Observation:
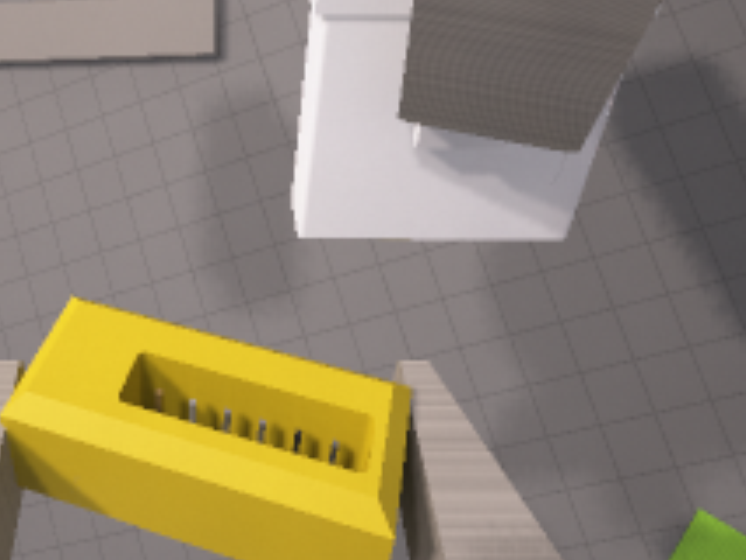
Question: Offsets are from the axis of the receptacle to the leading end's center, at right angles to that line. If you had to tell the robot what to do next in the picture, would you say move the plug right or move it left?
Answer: I'd say move it left.

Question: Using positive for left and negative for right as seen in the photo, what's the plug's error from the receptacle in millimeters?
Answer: -16 mm

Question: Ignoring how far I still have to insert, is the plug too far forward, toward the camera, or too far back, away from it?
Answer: It's too far back.

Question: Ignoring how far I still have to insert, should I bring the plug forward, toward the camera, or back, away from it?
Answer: I should bring it forward.

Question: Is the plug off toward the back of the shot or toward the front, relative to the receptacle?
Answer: Toward the back

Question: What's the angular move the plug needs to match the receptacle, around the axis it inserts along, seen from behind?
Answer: 19 degrees clockwise

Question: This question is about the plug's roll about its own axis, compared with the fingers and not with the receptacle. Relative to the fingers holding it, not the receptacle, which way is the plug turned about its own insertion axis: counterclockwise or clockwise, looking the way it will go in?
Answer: Counterclockwise

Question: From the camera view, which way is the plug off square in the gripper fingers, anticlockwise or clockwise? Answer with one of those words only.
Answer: anticlockwise

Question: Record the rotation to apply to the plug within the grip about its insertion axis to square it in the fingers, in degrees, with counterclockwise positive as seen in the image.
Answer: -19°
